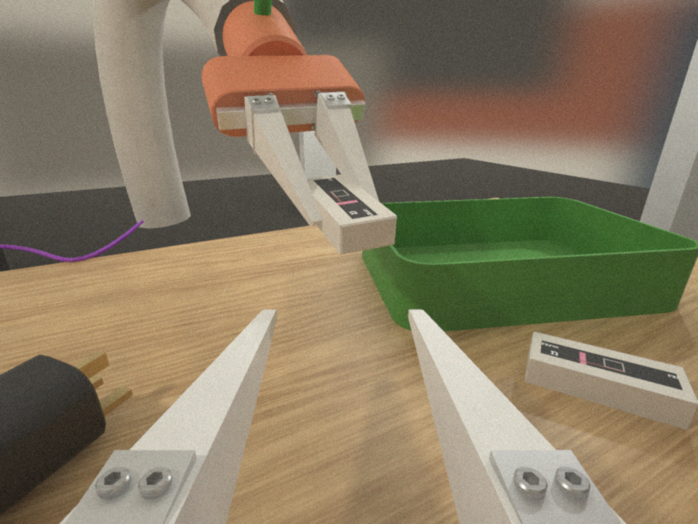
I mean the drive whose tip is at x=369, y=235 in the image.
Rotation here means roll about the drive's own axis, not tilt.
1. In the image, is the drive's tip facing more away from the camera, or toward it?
Toward
